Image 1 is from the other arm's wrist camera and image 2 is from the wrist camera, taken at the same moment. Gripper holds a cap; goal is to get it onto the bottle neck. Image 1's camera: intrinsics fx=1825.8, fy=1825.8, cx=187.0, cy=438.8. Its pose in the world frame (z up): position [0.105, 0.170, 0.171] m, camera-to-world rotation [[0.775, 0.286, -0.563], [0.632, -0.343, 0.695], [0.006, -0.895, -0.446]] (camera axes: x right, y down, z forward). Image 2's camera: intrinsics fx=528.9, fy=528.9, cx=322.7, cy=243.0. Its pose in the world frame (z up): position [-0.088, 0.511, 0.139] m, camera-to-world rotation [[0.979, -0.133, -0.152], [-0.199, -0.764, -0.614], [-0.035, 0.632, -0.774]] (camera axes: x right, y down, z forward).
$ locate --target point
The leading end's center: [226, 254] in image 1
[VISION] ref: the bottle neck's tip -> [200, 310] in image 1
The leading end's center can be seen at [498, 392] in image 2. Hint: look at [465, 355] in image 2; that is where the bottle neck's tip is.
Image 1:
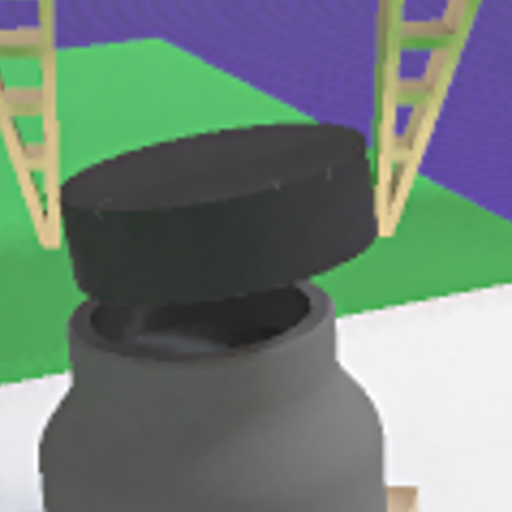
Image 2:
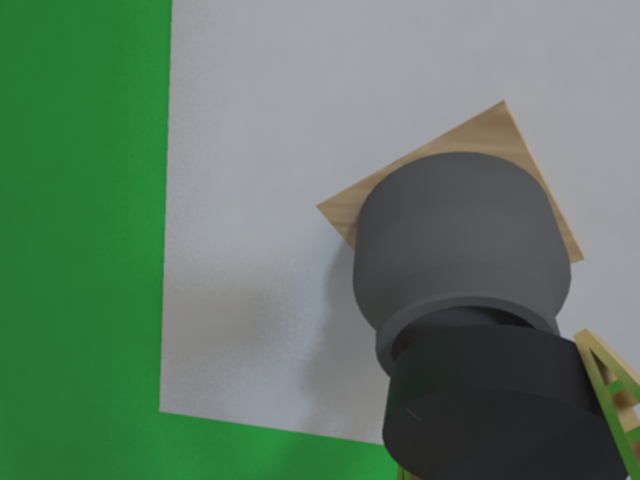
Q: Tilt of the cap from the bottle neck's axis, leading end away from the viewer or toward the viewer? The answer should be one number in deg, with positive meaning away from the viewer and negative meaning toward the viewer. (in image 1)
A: -4
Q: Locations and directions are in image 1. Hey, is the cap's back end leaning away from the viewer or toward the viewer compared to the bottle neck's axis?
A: Away
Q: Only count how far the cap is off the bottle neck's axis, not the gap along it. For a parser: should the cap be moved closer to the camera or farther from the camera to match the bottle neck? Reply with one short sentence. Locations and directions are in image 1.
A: It should be moved farther from the camera.
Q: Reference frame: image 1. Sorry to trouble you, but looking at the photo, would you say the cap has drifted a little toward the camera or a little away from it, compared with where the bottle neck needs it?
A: toward
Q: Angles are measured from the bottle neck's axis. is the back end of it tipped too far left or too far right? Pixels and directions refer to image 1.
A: left
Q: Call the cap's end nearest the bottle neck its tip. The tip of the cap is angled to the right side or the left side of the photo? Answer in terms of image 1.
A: It is angled to the right side.
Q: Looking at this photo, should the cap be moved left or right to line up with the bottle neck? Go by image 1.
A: It should be moved left.
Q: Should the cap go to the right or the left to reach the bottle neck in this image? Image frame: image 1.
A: The left
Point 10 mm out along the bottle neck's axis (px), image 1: [195, 255]
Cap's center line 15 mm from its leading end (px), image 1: [210, 167]
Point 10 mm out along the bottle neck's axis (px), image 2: [469, 388]
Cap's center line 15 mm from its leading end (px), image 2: [499, 452]
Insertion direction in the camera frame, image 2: [0.10, -0.67, 0.74]
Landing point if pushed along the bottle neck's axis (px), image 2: [492, 353]
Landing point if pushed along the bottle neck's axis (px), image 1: [230, 316]
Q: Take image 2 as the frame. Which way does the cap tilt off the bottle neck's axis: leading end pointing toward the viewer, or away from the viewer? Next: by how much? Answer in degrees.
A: 0°
